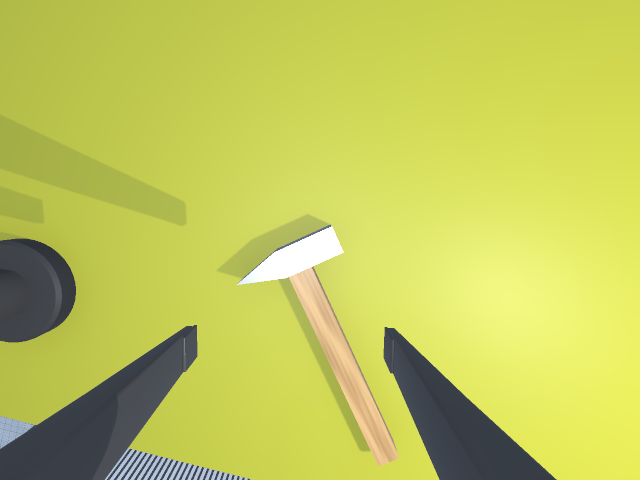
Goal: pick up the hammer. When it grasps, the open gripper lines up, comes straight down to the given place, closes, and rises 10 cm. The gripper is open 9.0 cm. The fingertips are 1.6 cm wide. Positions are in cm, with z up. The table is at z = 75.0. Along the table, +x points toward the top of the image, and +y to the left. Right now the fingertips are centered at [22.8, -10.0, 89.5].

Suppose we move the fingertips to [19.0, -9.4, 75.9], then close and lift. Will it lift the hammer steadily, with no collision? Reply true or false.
true
